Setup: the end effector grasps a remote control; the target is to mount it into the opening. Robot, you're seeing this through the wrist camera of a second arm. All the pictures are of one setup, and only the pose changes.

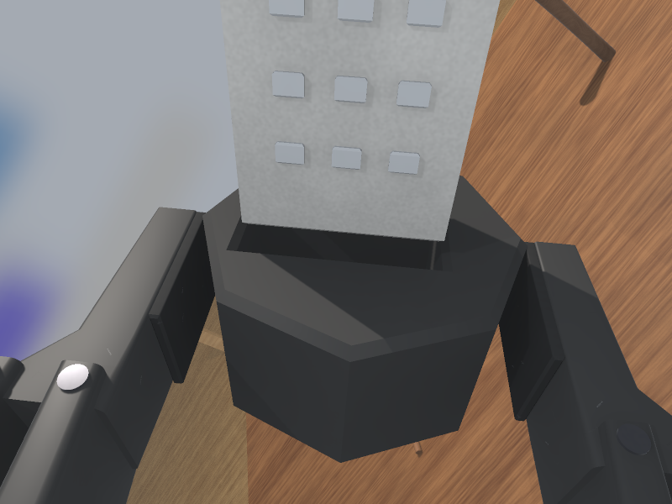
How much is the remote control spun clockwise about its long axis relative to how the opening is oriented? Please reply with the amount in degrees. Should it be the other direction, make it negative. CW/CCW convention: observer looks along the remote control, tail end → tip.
0
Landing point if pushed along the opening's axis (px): (344, 225)
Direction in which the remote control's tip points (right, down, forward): [-0.04, 0.77, 0.64]

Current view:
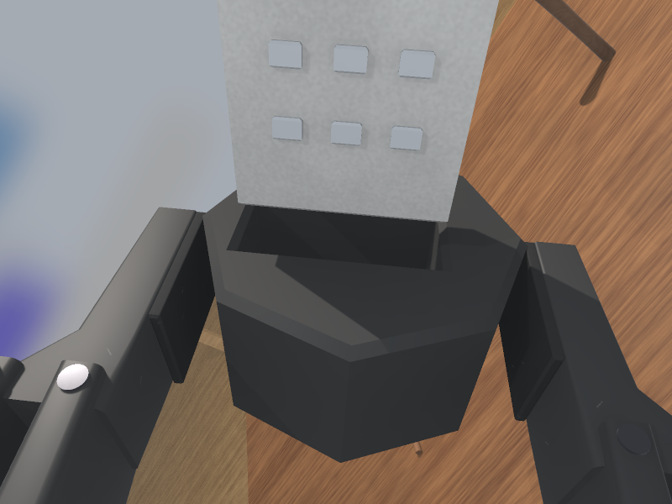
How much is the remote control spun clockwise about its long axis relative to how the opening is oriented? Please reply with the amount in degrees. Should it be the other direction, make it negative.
0
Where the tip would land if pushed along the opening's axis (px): (343, 226)
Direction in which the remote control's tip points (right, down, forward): [-0.04, 0.77, 0.64]

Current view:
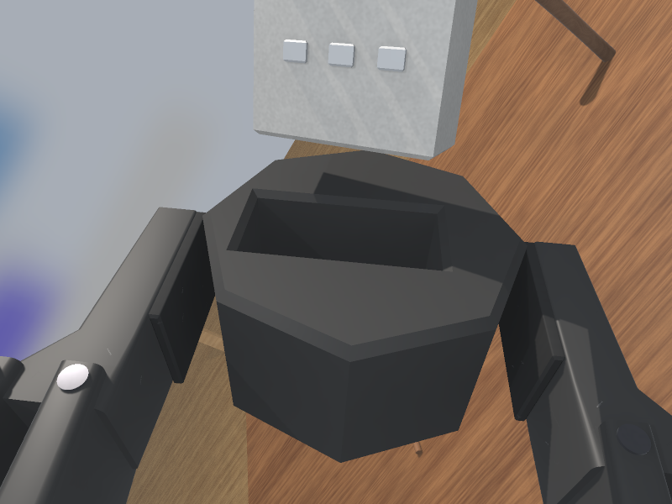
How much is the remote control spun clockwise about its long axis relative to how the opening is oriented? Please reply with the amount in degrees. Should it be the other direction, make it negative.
21
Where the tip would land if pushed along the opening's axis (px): (349, 195)
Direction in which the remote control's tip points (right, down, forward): [-0.07, 0.92, 0.38]

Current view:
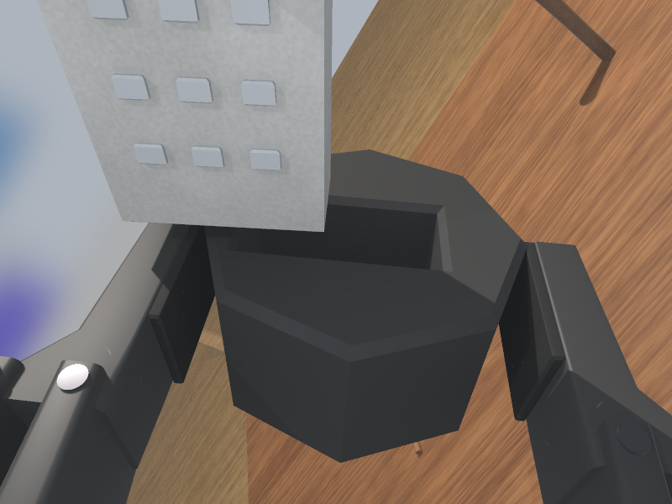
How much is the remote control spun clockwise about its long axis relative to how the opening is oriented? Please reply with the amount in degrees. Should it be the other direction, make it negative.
-2
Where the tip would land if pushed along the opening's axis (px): (234, 220)
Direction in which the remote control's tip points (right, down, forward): [-0.02, 0.70, 0.71]

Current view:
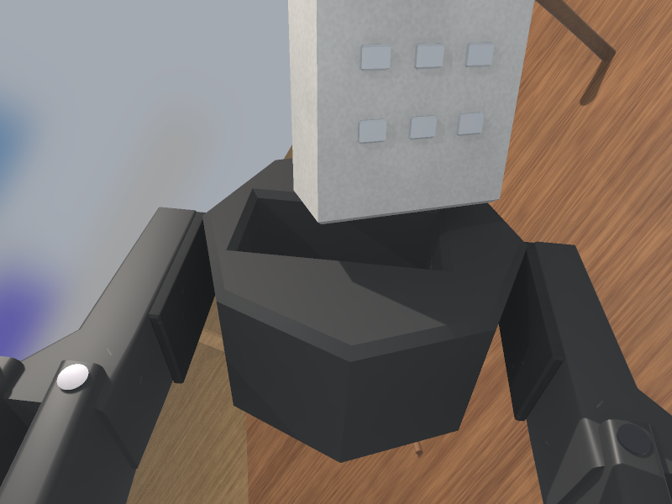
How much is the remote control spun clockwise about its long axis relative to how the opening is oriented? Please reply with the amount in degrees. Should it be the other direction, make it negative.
-24
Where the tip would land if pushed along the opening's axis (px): (391, 219)
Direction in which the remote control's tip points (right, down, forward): [-0.01, 0.89, 0.46]

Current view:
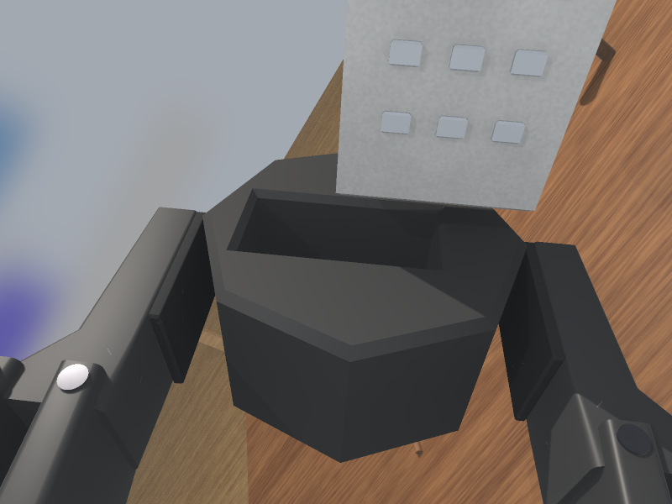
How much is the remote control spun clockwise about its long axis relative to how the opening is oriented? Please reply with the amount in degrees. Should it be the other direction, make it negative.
-1
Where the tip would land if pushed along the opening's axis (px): (425, 213)
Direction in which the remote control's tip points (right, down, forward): [-0.05, 0.75, 0.65]

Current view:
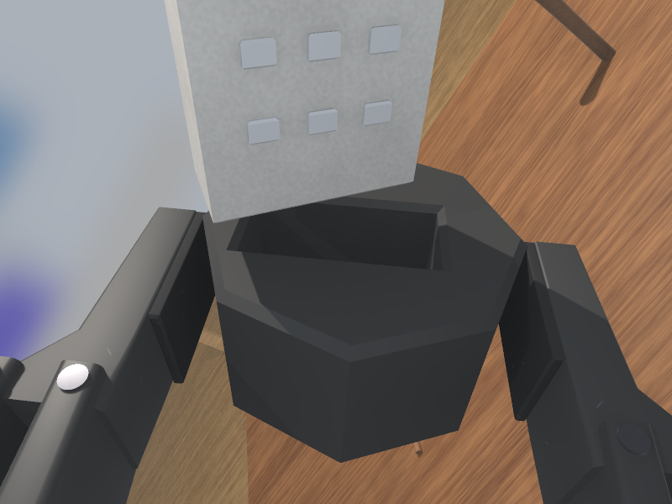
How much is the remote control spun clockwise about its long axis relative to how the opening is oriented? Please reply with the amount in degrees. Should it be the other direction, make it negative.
-28
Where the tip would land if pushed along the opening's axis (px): (304, 224)
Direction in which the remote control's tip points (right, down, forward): [-0.04, 0.74, 0.67]

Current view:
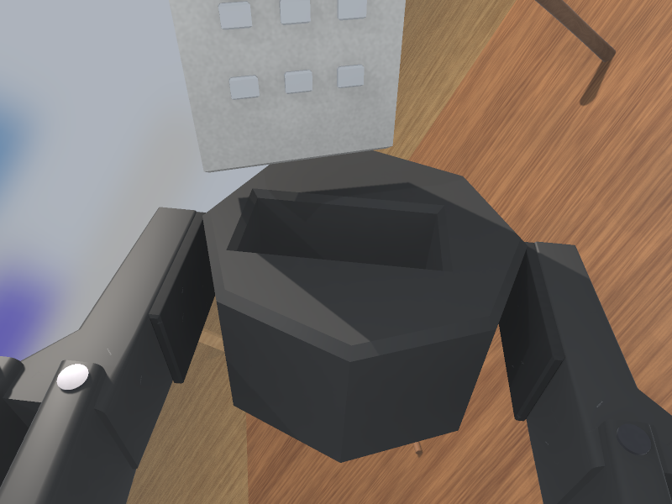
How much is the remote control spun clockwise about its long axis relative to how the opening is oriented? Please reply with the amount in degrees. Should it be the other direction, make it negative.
-21
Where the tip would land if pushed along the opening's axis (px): (294, 188)
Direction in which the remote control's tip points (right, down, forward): [0.00, 0.75, 0.66]
